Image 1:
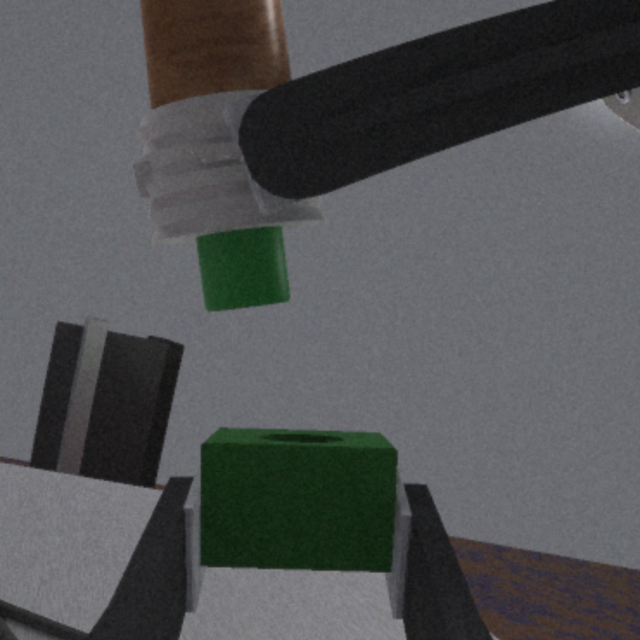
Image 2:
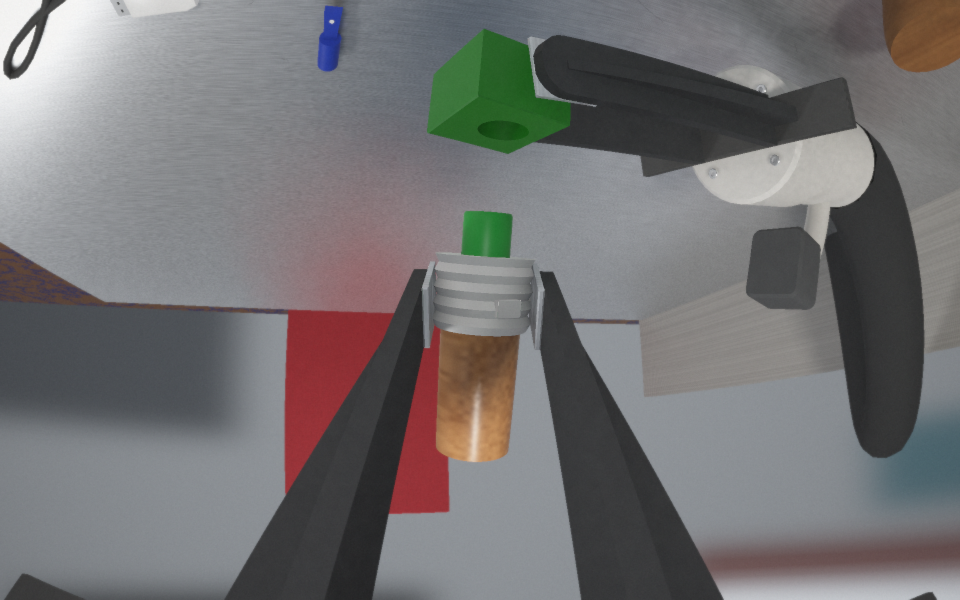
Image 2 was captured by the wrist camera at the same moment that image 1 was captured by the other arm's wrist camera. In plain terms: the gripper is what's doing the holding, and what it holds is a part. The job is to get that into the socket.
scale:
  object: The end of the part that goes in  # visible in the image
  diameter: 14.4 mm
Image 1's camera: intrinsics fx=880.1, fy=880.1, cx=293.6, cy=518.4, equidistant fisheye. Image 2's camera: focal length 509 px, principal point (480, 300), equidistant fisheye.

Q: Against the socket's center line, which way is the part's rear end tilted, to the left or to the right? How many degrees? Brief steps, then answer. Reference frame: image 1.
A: Tip at (248, 306)
50 mm back along its center line: (212, 19)
If it were straight, that would be at (258, 24)
The difference has a component of 44.6 px to the left
At about 5.91 px/mm, that's 44.6 / 5.91 = 7.5 mm
Its rear end leans asin(7.5 / 50) = 9° that way, so its tip points to the right
Answer: 9 degrees left
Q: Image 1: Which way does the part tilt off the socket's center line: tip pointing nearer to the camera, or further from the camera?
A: Further
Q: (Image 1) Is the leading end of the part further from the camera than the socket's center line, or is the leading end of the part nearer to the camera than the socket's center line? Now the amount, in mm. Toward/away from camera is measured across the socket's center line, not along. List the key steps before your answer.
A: Image 1: tip at (248, 306), socket at (301, 438)
Image 2: tip at (488, 212), socket at (503, 130)
Let g be the gap along the axis, d the offset away from image 1's camera, and s the offset to the right in image 1
s ≈ -9.7 mm
In image 1 it looks 21.8 mm out along the axis: 1.0 g + 0.1 d = 21.8
In image 2 it looks -2.6 mm across the axis (right is positive): -0.88 d + 0.48 s = -2.6
Solving: g = 22.0 mm, d = -2.3 mm
Answer: 2.3 mm nearer
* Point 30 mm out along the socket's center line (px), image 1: (307, 263)
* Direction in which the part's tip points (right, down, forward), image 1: [0.12, 0.95, 0.27]
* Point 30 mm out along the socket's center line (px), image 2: (495, 233)
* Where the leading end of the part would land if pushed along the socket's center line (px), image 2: (493, 142)
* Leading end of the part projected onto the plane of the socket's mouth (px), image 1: (244, 437)
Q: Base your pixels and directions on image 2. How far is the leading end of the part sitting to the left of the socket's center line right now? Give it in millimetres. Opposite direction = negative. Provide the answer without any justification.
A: +2.5
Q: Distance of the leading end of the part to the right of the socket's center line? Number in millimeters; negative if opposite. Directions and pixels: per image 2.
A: -2.5
